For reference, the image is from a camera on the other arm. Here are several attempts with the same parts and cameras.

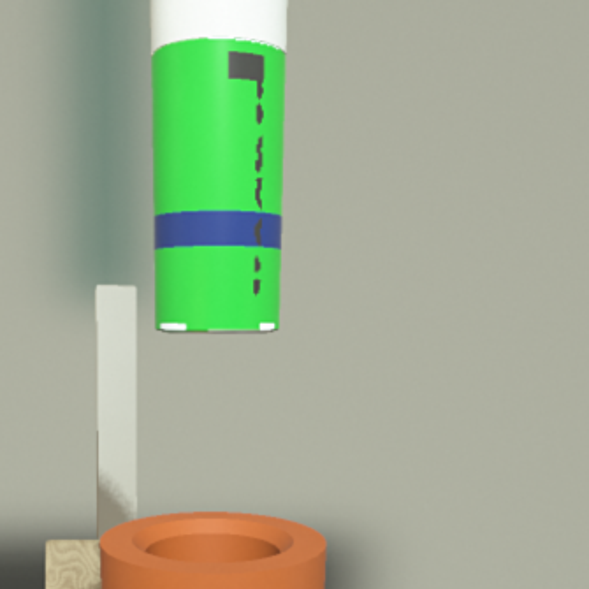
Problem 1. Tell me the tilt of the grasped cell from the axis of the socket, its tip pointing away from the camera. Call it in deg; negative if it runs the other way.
0
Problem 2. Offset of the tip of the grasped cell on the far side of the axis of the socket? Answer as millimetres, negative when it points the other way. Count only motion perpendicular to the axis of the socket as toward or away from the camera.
-0.9
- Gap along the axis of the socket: 25.0 mm

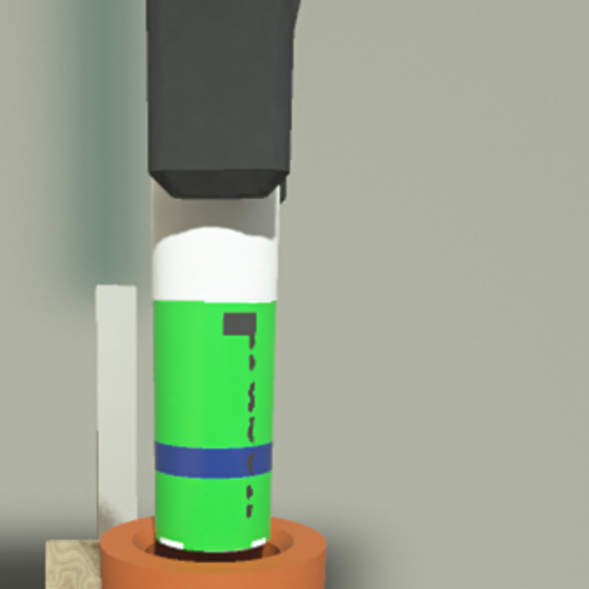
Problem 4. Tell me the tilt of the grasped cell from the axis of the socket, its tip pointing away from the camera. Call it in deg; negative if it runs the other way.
0
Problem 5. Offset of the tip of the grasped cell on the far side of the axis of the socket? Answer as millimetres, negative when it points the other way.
0.0
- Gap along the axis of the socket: 0.1 mm
